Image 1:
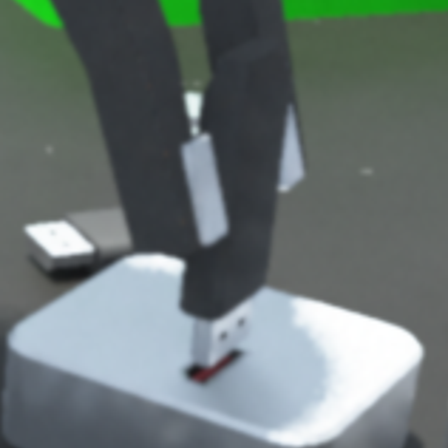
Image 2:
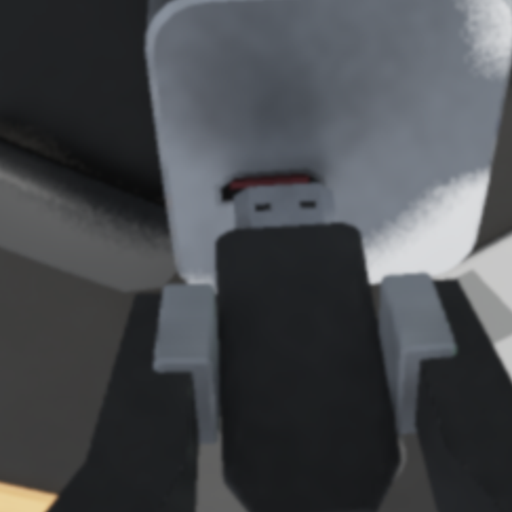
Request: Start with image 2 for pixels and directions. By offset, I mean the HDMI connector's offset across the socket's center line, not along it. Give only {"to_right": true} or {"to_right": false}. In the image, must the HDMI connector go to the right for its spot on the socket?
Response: {"to_right": false}
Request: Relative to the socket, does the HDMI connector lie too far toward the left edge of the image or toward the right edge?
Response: It lies too far toward the right edge.
